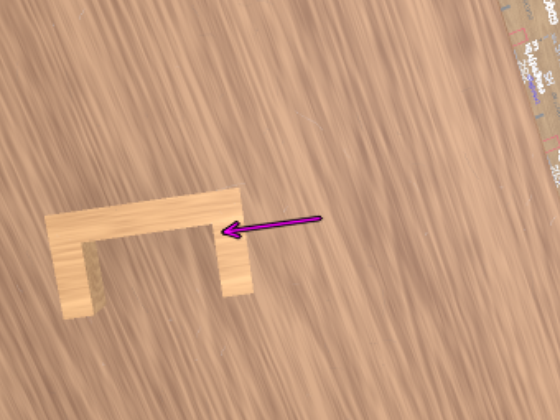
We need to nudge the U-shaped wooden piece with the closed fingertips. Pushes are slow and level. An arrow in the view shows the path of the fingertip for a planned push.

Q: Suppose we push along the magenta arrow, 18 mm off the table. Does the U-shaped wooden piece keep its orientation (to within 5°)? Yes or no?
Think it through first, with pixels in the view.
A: The push goes from (319, 218) to (224, 231).
In the view, it goes mostly left.
The center of mass is at (151, 238).
The push's line passes through the center of mass.
Pushing left, through the center of mass, slides it with almost no turn.
Answer: Yes
